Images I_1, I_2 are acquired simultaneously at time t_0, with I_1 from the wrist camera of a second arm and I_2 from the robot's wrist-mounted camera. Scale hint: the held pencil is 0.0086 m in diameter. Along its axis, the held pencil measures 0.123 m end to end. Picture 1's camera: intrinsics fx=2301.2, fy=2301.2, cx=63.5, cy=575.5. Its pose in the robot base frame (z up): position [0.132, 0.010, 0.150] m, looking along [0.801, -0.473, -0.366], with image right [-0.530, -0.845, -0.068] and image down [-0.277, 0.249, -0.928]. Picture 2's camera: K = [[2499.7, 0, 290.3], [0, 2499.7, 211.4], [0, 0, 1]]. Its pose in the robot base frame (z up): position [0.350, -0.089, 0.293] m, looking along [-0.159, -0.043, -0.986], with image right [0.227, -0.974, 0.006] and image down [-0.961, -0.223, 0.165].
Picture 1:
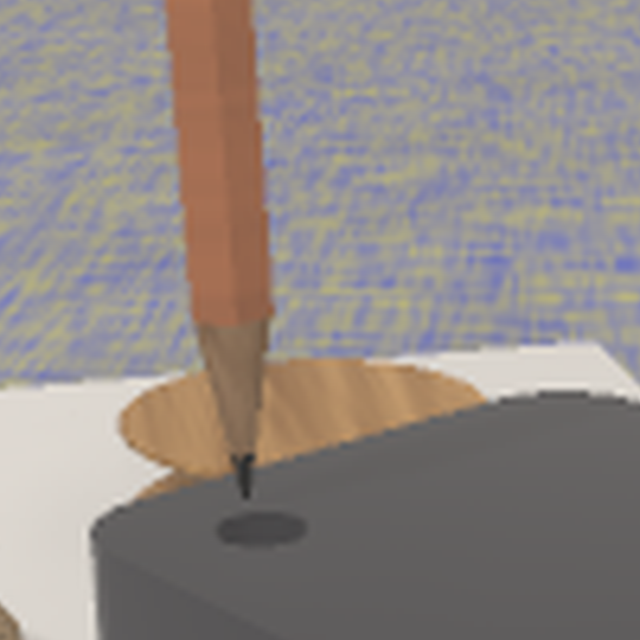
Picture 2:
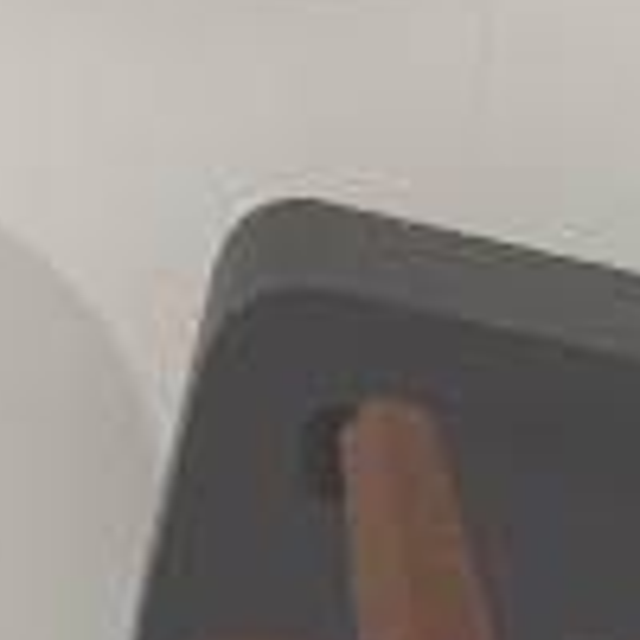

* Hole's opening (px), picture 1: [261, 529]
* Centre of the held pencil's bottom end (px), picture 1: [245, 496]
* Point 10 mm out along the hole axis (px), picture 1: [257, 426]
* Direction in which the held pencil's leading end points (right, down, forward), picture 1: [0.10, 0.93, 0.34]
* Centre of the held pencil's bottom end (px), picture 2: [382, 400]
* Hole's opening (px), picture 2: [338, 454]
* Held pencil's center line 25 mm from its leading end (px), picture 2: [394, 463]
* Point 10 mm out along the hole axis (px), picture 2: [341, 484]
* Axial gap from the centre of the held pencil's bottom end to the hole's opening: 1.0 mm
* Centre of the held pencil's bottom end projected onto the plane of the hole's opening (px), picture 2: [382, 397]
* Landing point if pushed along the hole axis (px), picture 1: [246, 506]
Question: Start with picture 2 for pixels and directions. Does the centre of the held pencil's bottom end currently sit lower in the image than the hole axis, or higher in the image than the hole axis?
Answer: Higher
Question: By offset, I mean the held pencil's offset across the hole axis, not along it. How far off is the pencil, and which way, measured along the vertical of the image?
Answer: 5.2 mm toward the top
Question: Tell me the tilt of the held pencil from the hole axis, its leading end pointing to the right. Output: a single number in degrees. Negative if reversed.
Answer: 0
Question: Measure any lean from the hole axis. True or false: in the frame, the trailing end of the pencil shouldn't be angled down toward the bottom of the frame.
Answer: False
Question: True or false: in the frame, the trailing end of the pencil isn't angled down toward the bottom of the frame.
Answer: True
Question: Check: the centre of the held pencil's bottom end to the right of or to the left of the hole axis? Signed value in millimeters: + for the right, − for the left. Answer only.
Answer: 3.9
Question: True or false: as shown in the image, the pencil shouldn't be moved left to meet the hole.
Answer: False
